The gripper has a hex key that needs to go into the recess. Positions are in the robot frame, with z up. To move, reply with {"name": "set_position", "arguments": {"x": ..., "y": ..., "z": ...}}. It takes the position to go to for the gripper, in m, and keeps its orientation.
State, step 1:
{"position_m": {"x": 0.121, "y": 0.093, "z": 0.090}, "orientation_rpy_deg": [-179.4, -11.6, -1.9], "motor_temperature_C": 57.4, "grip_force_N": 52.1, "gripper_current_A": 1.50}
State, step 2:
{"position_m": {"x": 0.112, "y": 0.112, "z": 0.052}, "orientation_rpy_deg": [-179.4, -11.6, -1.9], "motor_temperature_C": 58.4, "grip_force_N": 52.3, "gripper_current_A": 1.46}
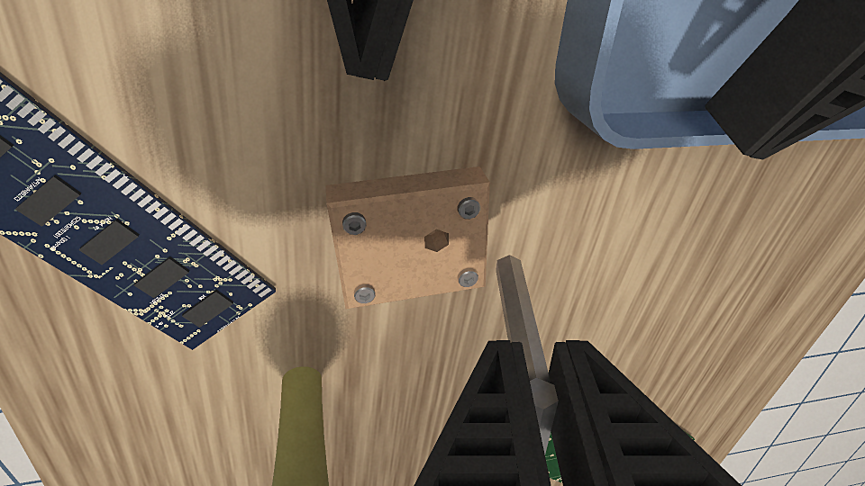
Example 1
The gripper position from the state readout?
{"x": 0.112, "y": 0.112, "z": 0.052}
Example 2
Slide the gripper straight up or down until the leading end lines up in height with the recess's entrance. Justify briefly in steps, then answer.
Now at {"x": 0.112, "y": 0.112, "z": 0.052}
Move by {"x": 0.000, "y": 0.000, "z": -0.009}
x: 0.112 + 0.000 = 0.112
y: 0.112 + 0.000 = 0.112
z: 0.052 - 0.009 = 0.043
Final answer: {"name": "set_position", "arguments": {"x": 0.112, "y": 0.112, "z": 0.043}}
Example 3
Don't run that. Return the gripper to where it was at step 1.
{"name": "set_position", "arguments": {"x": 0.121, "y": 0.093, "z": 0.090}}
